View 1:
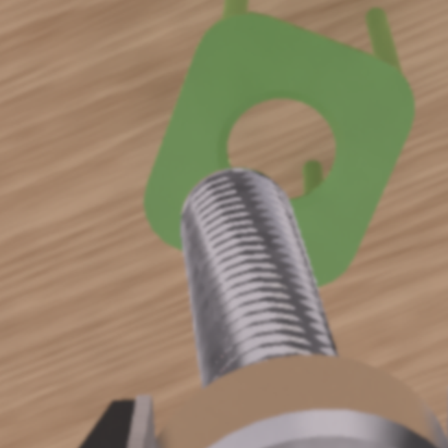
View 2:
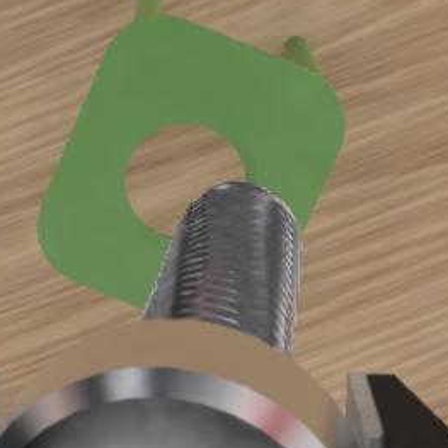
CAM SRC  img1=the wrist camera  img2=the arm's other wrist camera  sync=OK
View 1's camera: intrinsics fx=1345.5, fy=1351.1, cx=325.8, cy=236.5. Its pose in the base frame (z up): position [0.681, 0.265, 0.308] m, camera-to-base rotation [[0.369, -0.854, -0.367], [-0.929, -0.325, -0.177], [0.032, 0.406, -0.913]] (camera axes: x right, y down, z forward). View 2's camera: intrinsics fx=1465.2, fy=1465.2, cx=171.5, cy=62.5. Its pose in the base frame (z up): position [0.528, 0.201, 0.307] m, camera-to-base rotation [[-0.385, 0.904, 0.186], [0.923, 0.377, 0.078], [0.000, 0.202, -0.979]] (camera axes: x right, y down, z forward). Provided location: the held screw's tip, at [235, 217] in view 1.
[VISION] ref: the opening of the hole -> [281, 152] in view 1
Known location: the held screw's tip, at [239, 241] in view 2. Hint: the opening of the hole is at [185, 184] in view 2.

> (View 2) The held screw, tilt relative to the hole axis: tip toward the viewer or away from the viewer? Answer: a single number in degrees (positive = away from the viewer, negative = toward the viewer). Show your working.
If it were straight, the held screw would be seen about 19° from end-on
It's seen about 18° from end-on
Its tail end leans 19 - 18 = 1° toward the viewer, so its tip points away from the viewer
So: 1

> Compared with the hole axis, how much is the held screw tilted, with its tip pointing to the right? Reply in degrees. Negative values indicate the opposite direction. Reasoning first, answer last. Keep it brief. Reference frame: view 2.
Tip at [239, 241]
50 mm back along its center line: [209, 367]
If it were straight, that would be at [257, 372]
The difference has a component of 48.1 px to the left
At about 8.21 px/mm, that's 48.1 / 8.21 = 5.9 mm
Its tail end leans asin(5.9 / 50) = 7° that way, so its tip points to the right
So: 7

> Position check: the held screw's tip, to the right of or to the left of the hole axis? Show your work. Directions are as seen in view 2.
Tip at [239, 241], hole at [185, 184]
Gap along the axis ≈ 31.5 mm
Pushed straight in, it lands at [231, 183]
Its miss has a component of 45.9 px to the right
Scale that way ≈ 5.67 px/mm
Offset = 45.9 / 5.67 = 8.1 mm
So: Right
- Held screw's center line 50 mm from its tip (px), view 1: [267, 357]
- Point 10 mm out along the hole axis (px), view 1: [281, 171]
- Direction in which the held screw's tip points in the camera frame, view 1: [-0.15, -0.41, 0.90]
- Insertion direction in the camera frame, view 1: [-0.03, -0.41, 0.91]
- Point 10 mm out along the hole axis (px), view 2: [185, 201]
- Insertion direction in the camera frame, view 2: [0.00, -0.20, 0.98]
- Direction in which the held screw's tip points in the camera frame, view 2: [0.12, -0.19, 0.97]
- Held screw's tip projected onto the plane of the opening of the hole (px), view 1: [240, 154]
